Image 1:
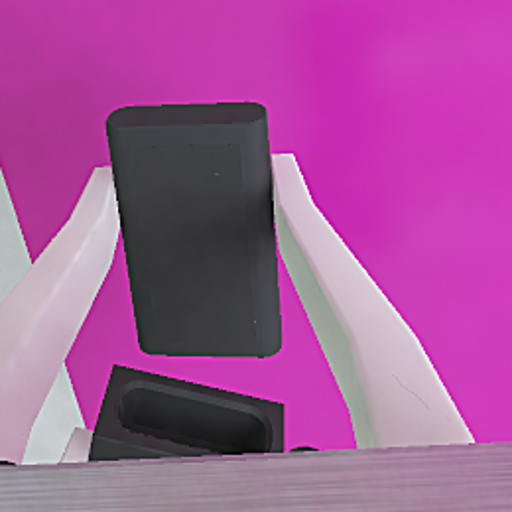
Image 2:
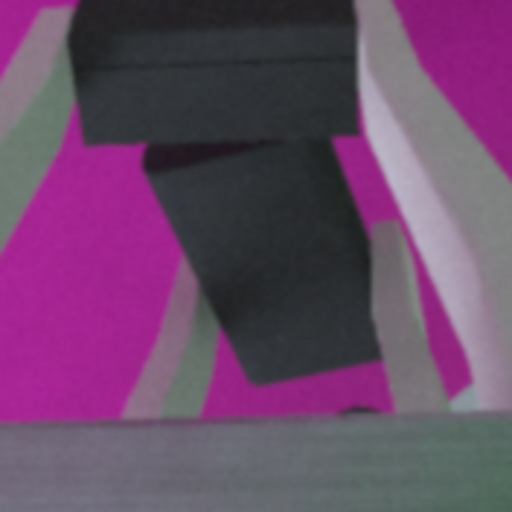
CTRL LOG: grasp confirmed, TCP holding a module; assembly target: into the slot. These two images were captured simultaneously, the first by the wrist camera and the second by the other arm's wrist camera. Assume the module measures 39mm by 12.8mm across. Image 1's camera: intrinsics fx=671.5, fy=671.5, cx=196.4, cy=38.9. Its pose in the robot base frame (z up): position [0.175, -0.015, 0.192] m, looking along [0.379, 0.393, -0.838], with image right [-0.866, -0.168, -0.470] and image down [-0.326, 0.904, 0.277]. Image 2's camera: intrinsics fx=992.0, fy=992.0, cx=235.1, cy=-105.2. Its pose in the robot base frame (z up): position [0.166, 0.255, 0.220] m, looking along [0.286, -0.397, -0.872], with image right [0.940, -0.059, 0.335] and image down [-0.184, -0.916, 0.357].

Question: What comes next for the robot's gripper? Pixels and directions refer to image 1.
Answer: Tilt the module's rear end 15 deg right, pivoting on its tip. Move the module 11.4 mm toward the camera. Then guide it straight in.
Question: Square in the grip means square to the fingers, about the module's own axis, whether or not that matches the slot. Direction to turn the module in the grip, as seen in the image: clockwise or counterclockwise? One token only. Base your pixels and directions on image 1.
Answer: counterclockwise
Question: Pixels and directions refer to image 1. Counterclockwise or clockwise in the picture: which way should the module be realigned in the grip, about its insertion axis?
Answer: counterclockwise
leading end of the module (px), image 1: (210, 340)
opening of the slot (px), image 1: (193, 418)
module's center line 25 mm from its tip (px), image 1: (201, 262)
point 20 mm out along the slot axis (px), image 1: (206, 363)
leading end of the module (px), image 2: (228, 134)
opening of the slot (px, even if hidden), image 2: (223, 103)
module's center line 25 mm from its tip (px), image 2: (266, 221)
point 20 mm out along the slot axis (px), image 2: (230, 187)
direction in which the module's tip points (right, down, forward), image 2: [-0.33, -0.85, -0.42]
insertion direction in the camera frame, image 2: [-0.06, -0.91, -0.42]
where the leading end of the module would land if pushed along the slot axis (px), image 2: (223, 68)
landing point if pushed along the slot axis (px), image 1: (200, 383)
